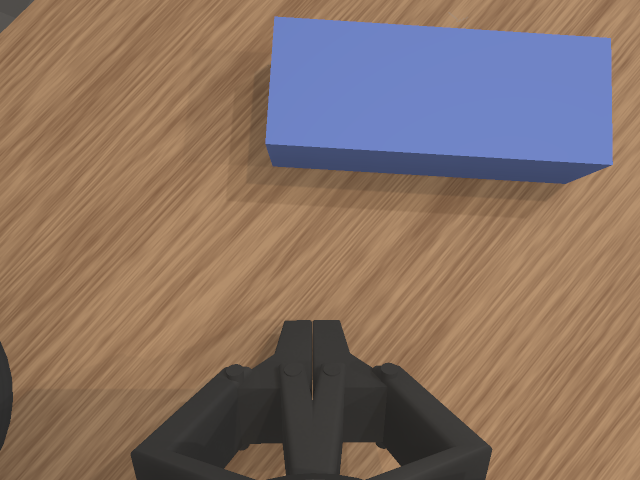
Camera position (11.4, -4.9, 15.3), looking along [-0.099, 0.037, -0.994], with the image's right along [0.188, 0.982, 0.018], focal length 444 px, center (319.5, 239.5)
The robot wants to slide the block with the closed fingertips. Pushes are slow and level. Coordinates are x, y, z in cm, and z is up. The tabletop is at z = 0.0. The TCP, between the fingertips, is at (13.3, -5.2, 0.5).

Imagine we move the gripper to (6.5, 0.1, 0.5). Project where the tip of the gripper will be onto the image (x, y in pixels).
(426, 121)

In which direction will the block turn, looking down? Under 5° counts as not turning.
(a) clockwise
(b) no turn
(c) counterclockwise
b

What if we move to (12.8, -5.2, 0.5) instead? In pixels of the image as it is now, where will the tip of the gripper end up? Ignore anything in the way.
(309, 331)

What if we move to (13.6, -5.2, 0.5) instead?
(314, 355)

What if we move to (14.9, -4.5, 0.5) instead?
(342, 390)
